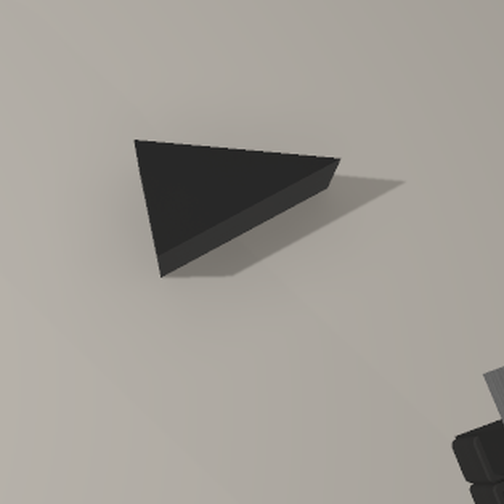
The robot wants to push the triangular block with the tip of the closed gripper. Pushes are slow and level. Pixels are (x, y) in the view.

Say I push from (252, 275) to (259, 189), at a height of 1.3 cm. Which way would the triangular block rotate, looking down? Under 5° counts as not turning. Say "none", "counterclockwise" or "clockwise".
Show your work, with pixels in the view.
In the view, it goes mostly up.
The center of mass is at (210, 198). Projected to the push's height, it's at (210, 203).
The push's line passes right of the center of mass.
Pushing up, right of the center of mass, turns it counterclockwise.
Answer: counterclockwise
